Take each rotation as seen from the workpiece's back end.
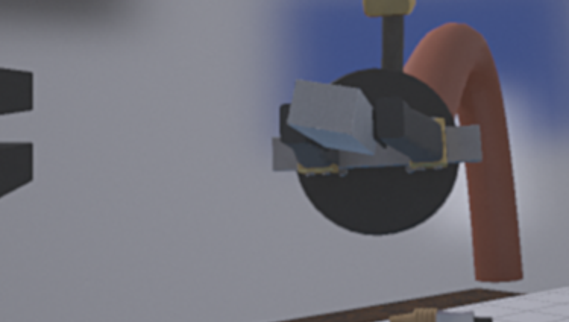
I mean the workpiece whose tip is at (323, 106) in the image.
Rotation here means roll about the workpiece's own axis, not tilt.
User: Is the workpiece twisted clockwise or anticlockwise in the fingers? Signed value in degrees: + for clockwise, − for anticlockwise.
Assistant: -13

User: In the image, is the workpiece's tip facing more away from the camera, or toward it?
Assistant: Toward

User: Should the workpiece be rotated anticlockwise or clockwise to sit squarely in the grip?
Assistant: Clockwise
